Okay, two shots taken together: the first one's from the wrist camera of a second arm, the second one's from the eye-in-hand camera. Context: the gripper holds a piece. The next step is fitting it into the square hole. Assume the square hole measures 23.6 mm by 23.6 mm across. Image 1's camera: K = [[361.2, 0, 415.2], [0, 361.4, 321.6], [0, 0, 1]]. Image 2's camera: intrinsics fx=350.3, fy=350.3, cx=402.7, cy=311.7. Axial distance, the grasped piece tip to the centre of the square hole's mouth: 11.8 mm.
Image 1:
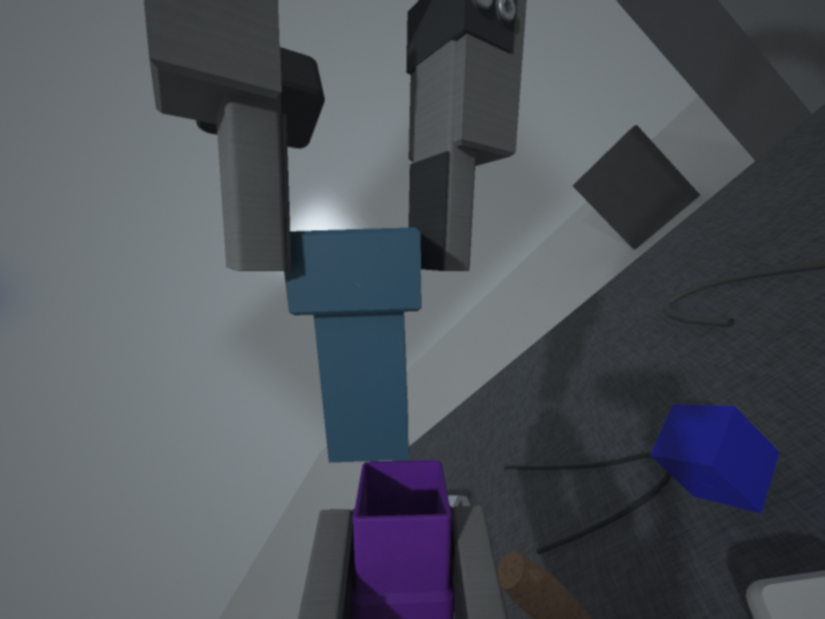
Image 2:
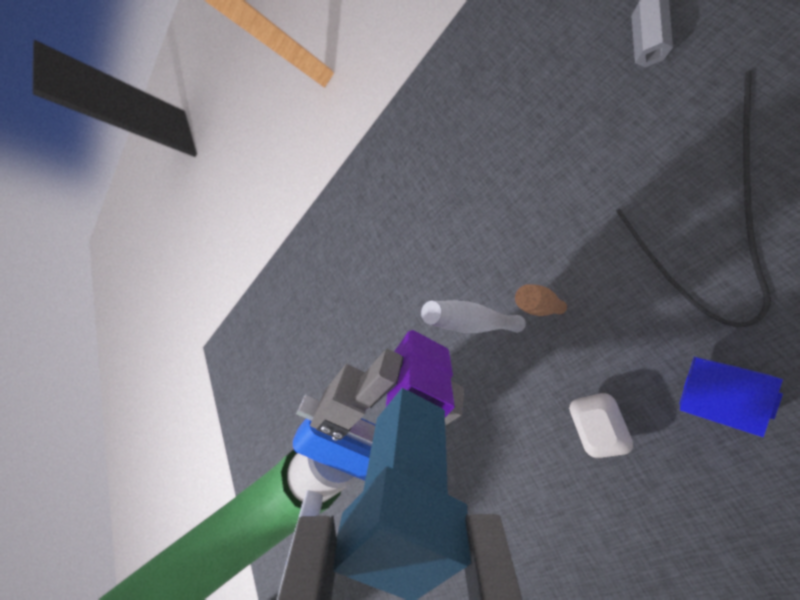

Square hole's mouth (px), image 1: (402, 485)
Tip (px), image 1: (372, 438)
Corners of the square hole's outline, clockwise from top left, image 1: (365, 462), (438, 461), (447, 514), (357, 516)
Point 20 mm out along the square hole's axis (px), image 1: (402, 423)
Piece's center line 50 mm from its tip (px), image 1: (361, 274)
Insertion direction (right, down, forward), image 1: [0.00, 0.98, 0.21]
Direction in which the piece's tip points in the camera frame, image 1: [0.03, 0.97, 0.25]
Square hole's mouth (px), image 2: (419, 412)
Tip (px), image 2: (410, 414)
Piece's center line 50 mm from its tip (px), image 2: (401, 527)
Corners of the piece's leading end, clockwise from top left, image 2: (402, 387), (444, 410), (417, 438), (376, 417)
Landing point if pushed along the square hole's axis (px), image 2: (410, 396)
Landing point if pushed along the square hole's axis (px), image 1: (373, 472)
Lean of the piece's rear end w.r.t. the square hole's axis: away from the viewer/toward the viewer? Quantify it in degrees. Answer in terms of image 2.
Away, 1 degree
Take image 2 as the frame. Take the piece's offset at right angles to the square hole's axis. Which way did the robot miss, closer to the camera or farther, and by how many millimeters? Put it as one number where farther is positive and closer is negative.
-10 mm
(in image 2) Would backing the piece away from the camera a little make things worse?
No
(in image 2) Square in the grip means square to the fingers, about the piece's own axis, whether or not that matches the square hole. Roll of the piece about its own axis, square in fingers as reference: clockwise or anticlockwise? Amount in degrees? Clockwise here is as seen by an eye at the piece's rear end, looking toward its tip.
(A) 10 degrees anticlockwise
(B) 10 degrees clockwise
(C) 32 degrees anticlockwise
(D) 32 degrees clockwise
D
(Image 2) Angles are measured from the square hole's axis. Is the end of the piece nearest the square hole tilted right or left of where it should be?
right
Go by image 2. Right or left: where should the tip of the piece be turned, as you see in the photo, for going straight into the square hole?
left
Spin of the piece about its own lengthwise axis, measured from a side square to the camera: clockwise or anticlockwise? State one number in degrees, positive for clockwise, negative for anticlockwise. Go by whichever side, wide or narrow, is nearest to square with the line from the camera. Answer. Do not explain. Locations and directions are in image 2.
29
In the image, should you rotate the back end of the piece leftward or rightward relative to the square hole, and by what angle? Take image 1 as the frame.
Rightward, 2°
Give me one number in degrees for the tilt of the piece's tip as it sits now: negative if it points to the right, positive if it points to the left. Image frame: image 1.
-2°
